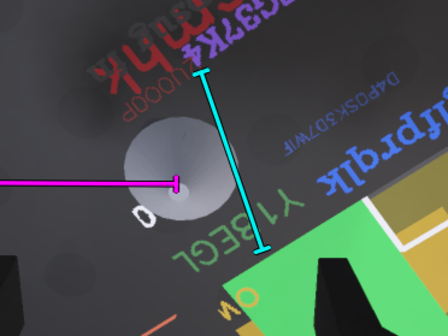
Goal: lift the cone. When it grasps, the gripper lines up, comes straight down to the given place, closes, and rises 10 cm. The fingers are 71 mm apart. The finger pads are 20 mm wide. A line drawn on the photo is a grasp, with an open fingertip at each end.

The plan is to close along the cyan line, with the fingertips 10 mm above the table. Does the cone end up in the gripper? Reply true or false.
false
